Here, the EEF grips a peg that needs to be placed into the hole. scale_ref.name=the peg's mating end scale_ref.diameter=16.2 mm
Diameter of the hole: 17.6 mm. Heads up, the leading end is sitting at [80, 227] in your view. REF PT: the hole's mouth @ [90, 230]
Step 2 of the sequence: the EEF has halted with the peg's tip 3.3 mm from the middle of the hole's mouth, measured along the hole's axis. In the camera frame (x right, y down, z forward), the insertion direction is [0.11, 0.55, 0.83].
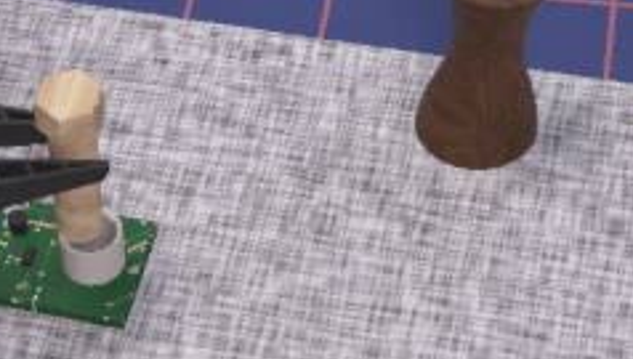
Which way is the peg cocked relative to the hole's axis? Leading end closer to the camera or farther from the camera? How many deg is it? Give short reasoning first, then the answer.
If it were straight, the peg would be seen about 39° from end-on
It's seen about 40° from end-on
Its tail end leans 40 - 39 = 1° farther from the camera, so its leading end points closer to the camera
So: closer, 1°

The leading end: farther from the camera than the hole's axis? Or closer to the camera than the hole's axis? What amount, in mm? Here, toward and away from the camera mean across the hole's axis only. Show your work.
Leading end at [80, 227], hole at [90, 230]
Gap along the axis ≈ 3.3 mm
Pushed straight in, it lands at [81, 233]
Its miss has a component of 2.2 px closer to the camera
Scale that way ≈ 2.26 px/mm
Offset = 2.2 / 2.26 = 1.0 mm
So: closer, 1.0 mm

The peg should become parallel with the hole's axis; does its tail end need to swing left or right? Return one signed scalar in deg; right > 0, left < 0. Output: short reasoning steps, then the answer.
Leading end at [80, 227]
50 mm back along its center line: [71, 128]
If it were straight, that would be at [68, 129]
The difference has a component of 3.1 px right
At about 3.12 px/mm, that's 3.1 / 3.12 = 1.0 mm
Its tail end leans asin(1.0 / 50) = 1° that way, so its leading end points left
So: -1

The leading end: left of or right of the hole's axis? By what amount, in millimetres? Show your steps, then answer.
Leading end at [80, 227], hole at [90, 230]
Gap along the axis ≈ 3.3 mm
Pushed straight in, it lands at [81, 233]
Its miss has a component of 9.5 px left
Scale that way ≈ 2.9 px/mm
Offset = 9.5 / 2.9 = 3.3 mm
So: left, 3.3 mm

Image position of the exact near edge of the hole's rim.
[92, 250]

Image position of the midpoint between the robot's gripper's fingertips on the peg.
[96, 150]

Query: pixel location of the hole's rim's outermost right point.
[115, 227]

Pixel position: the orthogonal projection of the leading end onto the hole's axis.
[89, 224]
